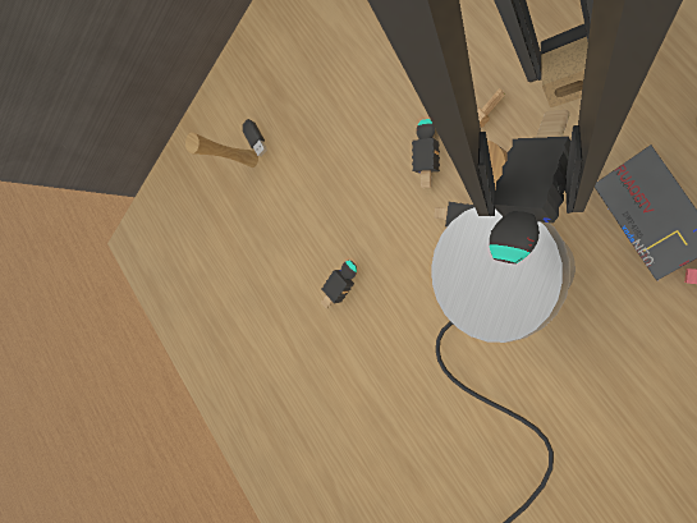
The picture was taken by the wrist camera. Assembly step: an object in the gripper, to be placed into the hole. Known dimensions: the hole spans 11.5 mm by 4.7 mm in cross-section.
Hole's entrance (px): [569, 89]
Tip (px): [557, 113]
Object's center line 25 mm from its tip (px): [536, 172]
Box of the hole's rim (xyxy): [554, 80, 585, 97]
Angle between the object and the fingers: 97.3°
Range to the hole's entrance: 15.5 cm
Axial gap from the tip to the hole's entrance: 0.011 m
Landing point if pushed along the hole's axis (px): [556, 89]
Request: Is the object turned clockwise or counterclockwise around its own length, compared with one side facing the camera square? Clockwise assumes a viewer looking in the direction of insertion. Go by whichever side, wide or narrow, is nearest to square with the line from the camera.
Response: Counterclockwise
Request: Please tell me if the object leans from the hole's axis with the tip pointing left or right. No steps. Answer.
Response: Right
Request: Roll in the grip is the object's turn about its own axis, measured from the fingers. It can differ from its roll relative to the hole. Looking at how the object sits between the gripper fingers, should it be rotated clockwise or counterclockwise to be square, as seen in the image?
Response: Clockwise
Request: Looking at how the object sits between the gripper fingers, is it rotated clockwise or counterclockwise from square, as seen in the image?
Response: Counterclockwise
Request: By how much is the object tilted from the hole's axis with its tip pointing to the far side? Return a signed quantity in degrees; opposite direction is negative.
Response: -4.4
